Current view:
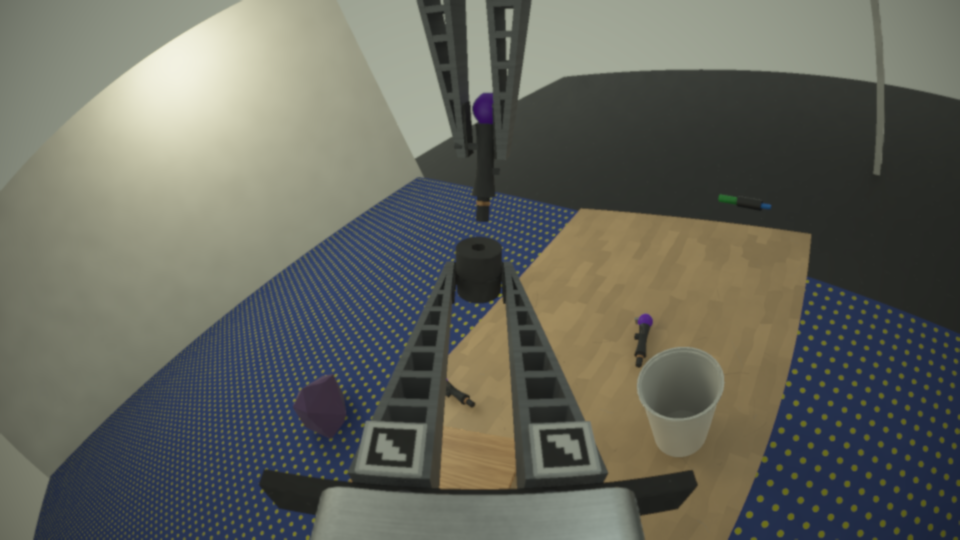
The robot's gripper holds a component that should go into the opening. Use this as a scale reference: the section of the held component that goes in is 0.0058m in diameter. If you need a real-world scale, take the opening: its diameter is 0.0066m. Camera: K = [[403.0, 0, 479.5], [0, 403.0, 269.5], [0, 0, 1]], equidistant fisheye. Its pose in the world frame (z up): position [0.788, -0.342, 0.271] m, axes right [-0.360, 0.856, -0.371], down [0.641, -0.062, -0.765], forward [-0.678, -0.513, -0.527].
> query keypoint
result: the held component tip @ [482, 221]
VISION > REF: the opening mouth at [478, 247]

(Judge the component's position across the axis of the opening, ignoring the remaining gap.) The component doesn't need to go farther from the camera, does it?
No, it doesn't.
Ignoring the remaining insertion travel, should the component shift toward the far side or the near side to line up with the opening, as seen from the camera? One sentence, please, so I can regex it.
It should shift toward the near side.
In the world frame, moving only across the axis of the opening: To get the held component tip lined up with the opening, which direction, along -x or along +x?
+x
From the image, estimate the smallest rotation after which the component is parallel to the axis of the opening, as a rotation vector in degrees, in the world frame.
[-3, 16, -6]
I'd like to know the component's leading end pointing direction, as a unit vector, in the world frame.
[0.46, -0.24, -0.86]
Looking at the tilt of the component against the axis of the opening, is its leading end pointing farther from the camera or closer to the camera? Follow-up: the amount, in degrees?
Closer, 17°
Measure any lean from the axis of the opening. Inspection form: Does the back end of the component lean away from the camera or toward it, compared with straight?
The back end leans 17° away from the camera.
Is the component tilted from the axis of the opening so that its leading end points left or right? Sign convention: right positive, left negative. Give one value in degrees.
-3
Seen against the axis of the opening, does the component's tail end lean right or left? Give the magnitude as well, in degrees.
Right, 3°
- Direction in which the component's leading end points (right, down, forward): [-0.05, 0.96, 0.27]
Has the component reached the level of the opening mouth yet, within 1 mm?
No
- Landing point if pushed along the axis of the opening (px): [482, 243]
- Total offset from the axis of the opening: 4.0 mm
